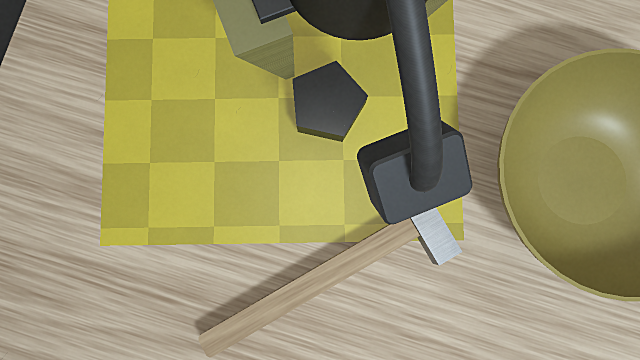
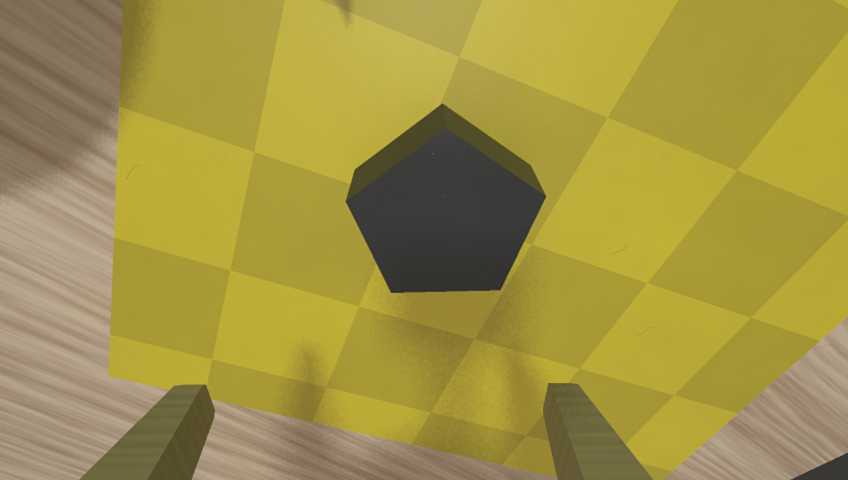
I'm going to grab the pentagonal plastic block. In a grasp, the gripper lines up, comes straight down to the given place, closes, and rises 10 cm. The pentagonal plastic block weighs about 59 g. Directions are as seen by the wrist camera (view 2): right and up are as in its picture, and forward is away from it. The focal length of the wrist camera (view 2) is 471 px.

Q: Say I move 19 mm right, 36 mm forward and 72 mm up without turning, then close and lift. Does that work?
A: No.
